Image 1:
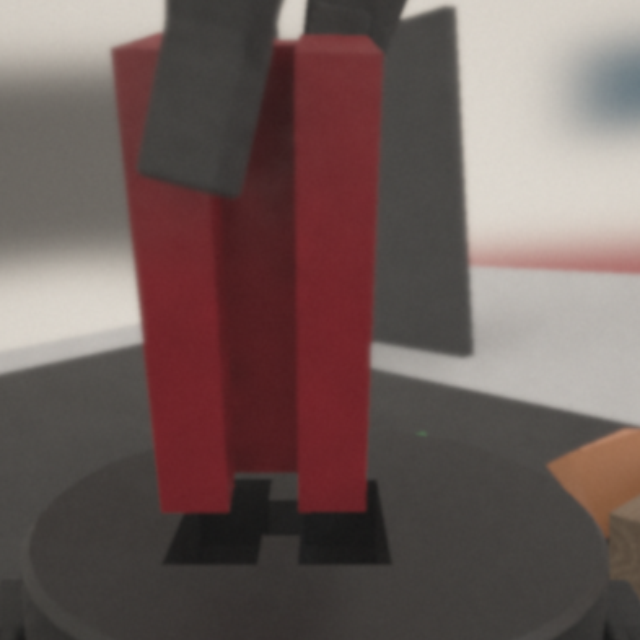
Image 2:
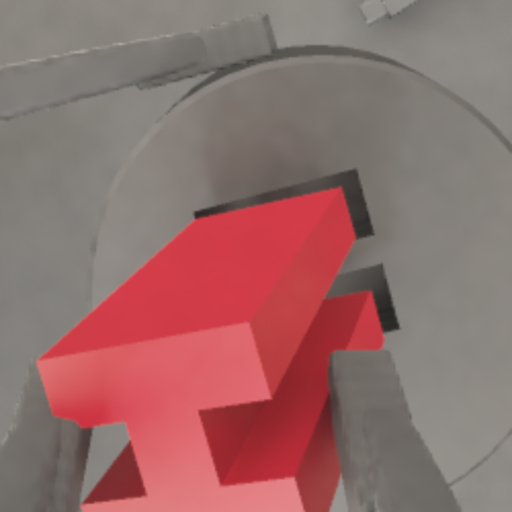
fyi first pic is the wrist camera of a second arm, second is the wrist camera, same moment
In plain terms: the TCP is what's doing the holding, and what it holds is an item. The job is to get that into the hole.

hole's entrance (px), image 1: (283,516)
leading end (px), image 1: (269,454)
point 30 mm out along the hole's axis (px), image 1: (283,297)
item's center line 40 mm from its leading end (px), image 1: (260,146)
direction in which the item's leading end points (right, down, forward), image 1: [-0.02, 0.90, 0.44]
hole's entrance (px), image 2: (296,270)
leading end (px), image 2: (287,278)
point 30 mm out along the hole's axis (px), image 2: (300,337)
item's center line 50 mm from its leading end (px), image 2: (174,451)
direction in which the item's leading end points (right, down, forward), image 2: [0.27, -0.13, 0.96]
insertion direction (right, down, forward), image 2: [0.03, -0.07, 1.00]
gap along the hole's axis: 9.2 mm
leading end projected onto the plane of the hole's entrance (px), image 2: (287,261)
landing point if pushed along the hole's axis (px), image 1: (269,519)
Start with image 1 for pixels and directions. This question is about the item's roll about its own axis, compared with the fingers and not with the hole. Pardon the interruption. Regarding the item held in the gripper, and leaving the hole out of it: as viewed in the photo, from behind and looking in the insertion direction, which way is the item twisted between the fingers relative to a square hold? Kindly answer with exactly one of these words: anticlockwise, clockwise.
anticlockwise
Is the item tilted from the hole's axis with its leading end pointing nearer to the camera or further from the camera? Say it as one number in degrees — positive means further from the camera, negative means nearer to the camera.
14
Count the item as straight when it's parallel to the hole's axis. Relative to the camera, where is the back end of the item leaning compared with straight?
Toward the camera
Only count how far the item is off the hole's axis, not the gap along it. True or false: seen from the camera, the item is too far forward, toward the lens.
True
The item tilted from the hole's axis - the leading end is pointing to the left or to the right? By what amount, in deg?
right, 1 deg
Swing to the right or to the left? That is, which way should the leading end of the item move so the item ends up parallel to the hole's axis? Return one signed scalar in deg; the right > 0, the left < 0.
-1
